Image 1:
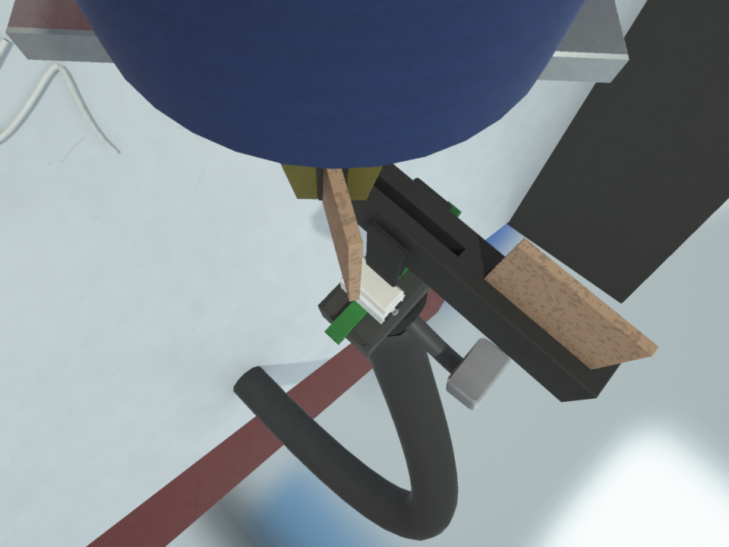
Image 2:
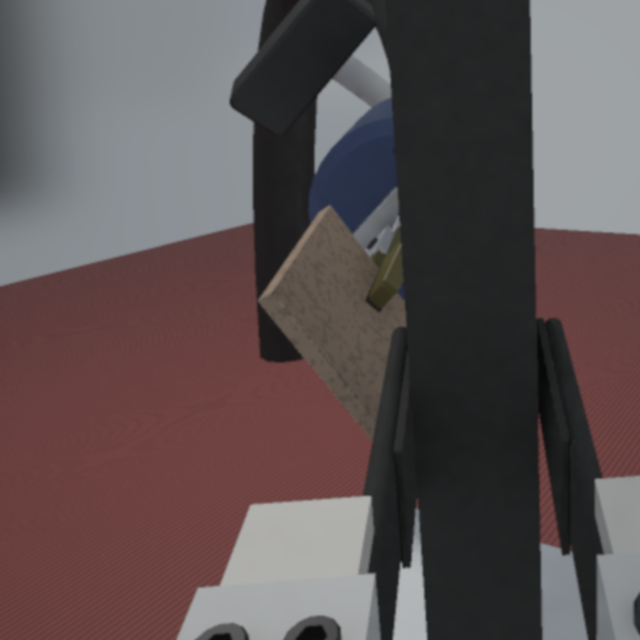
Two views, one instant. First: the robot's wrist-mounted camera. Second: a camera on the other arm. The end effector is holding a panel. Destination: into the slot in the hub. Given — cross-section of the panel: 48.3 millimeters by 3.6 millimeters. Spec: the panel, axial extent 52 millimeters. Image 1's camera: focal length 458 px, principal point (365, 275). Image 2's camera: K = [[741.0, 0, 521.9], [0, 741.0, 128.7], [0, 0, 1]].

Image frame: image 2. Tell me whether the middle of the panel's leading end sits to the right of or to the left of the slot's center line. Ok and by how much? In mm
Left, 24.9 mm

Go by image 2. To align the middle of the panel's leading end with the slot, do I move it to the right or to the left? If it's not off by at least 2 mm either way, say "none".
Right
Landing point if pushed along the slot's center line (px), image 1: (336, 243)

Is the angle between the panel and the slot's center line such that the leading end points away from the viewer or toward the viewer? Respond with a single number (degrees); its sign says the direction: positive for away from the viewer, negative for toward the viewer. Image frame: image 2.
-1

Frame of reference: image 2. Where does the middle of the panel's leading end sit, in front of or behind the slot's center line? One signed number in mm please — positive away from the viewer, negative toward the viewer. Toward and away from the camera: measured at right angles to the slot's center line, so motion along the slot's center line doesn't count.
19.5

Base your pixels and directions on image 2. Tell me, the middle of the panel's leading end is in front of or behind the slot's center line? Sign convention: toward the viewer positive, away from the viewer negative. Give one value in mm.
-19.5

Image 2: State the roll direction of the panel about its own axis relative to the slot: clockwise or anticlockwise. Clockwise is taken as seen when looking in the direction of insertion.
Clockwise
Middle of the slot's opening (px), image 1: (412, 210)

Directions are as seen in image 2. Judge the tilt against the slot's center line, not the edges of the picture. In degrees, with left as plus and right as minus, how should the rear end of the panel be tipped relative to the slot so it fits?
-2°

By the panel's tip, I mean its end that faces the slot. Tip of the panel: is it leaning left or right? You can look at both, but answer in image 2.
Right.
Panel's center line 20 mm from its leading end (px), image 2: (357, 338)
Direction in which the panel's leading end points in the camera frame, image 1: [-0.03, 0.29, 0.96]
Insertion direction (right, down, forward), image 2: [-0.01, 0.24, -0.97]
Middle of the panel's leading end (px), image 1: (336, 236)
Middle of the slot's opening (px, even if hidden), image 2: (481, 352)

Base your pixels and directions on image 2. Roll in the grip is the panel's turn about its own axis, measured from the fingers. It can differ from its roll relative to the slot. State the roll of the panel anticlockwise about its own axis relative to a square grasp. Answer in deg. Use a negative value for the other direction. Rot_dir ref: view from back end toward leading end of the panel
14
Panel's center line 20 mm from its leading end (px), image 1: (334, 212)
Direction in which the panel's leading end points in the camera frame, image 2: [0.04, 0.23, -0.97]
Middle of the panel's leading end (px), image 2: (338, 388)
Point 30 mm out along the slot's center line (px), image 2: (489, 283)
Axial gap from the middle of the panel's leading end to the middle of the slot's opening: 6.5 mm
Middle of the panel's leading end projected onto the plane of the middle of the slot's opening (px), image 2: (330, 407)

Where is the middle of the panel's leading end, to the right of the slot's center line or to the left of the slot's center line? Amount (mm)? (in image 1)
Left, 25.0 mm

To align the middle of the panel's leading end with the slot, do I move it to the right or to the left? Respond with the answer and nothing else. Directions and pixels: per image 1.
Right

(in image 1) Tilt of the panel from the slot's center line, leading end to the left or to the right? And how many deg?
Right, 2°

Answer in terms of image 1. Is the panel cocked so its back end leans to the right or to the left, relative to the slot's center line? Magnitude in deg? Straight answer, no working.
Left, 2°
